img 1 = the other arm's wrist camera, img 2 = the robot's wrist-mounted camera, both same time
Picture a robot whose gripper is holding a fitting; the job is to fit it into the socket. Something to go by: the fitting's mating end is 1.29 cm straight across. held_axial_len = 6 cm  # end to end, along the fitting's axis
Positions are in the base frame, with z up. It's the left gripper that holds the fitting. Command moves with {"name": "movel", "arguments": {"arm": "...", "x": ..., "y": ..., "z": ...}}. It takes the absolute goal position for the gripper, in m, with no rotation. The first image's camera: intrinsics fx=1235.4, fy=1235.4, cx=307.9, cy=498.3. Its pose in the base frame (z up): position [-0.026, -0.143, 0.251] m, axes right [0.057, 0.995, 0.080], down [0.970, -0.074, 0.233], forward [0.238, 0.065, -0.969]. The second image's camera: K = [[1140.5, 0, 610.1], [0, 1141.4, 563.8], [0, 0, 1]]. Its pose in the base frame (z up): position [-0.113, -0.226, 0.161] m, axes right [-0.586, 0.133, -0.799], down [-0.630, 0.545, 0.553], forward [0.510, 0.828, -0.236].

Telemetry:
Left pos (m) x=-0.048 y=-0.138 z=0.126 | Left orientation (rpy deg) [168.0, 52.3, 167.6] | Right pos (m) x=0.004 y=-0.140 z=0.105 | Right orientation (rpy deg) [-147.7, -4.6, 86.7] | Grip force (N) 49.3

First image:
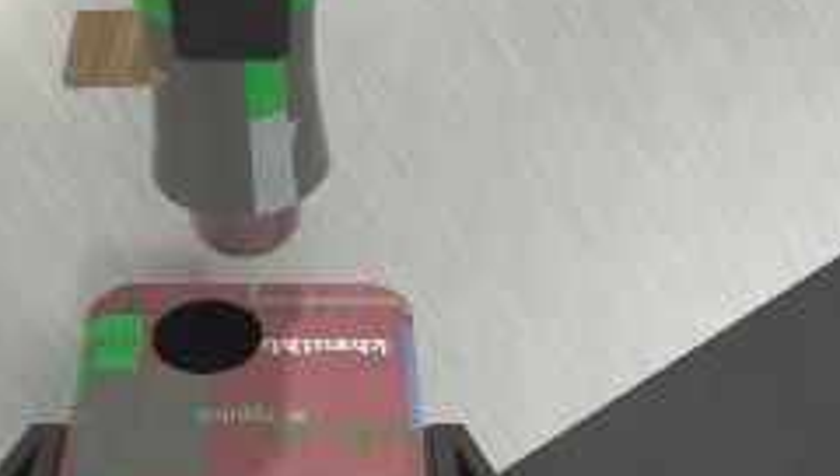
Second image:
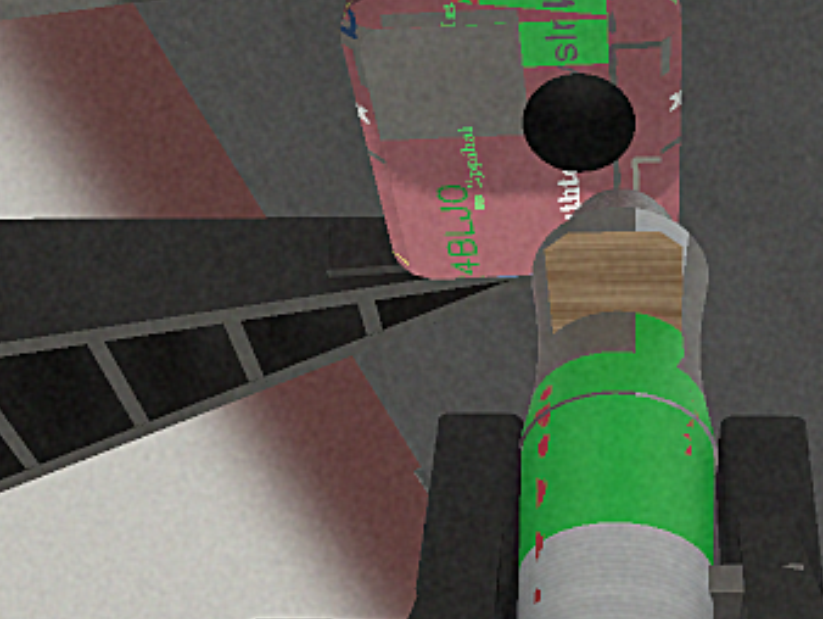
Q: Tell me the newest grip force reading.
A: 49.3 N
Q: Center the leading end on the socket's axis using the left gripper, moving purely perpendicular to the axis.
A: {"name": "movel", "arguments": {"arm": "left", "x": -0.046, "y": -0.143, "z": 0.129}}
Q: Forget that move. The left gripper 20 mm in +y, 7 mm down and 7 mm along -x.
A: {"name": "movel", "arguments": {"arm": "left", "x": -0.055, "y": -0.118, "z": 0.119}}
